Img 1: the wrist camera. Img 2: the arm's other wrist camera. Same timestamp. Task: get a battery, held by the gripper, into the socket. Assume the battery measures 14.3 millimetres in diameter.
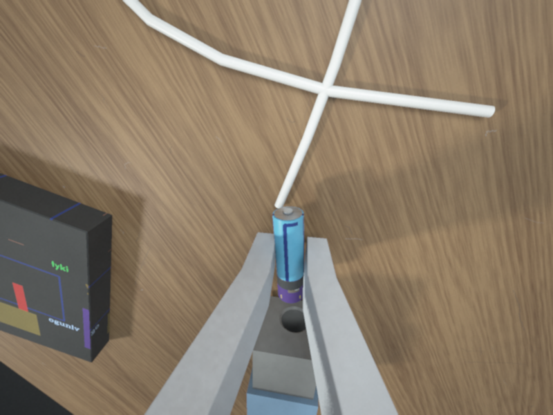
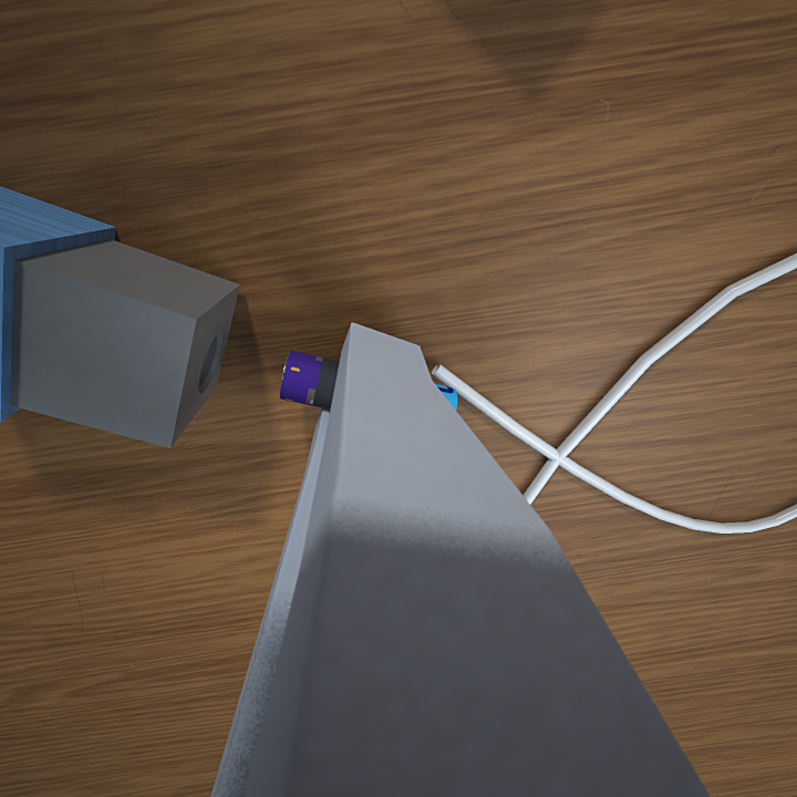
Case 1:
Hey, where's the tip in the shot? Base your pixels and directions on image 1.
(291, 293)
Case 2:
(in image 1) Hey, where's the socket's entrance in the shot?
(294, 319)
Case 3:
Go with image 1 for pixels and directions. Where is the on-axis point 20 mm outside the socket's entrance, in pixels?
(297, 294)
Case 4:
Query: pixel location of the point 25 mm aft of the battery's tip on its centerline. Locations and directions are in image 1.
(289, 256)
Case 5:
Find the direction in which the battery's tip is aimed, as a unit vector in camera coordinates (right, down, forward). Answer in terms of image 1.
[0.06, 0.89, 0.46]
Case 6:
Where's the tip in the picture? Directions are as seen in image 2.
(284, 374)
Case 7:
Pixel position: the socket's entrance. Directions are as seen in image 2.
(211, 362)
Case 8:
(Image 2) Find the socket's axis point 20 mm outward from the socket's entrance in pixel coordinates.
(281, 384)
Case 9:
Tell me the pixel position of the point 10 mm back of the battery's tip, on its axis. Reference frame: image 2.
(319, 382)
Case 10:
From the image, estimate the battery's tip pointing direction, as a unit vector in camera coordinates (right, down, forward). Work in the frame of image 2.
[-0.96, -0.22, -0.16]
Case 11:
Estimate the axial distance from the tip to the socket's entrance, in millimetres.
20.1
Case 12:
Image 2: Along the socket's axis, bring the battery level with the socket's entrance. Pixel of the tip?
(213, 351)
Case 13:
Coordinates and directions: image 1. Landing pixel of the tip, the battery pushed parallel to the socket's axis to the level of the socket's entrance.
(288, 318)
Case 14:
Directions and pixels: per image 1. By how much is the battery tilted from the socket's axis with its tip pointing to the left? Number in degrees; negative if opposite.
-5.6
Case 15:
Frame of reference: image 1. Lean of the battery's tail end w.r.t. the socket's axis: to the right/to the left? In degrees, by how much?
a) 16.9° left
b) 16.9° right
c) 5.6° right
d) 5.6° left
d
